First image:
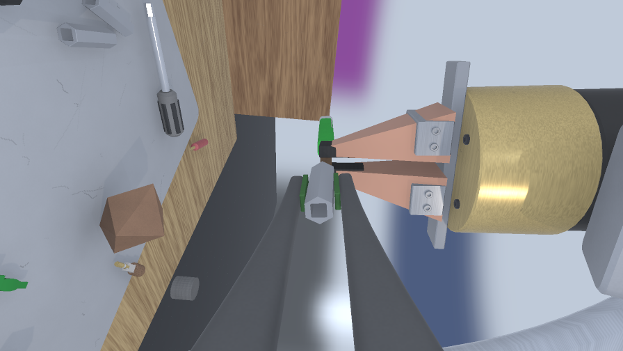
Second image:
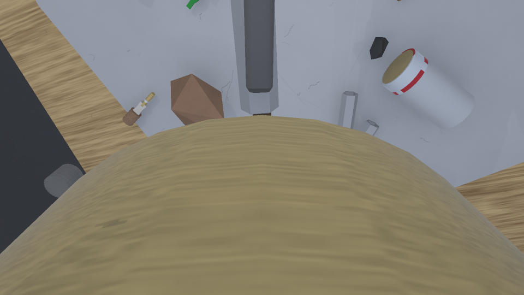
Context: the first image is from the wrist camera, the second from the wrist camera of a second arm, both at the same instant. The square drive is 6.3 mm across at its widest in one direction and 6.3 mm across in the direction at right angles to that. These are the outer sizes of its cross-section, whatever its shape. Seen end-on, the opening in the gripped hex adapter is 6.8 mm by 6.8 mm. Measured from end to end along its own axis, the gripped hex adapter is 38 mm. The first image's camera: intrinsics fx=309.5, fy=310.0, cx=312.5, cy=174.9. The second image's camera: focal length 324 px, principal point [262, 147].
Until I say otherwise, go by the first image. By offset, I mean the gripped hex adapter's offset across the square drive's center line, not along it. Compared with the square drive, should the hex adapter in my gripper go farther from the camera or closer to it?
It should go closer to the camera.
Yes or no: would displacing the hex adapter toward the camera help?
Yes
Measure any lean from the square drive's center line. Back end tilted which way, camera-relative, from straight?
Away from the camera.
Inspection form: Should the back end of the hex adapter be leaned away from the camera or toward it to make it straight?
The back end should be leaned 3.6° toward the camera.
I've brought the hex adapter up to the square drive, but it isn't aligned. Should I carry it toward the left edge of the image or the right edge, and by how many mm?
The right edge, 2 mm
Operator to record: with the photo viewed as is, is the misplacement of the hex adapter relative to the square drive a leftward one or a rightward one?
Leftward
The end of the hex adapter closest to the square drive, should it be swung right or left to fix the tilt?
It should be swung left.
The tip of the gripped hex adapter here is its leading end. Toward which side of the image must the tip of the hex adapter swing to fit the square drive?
Left
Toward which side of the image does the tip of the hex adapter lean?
Right
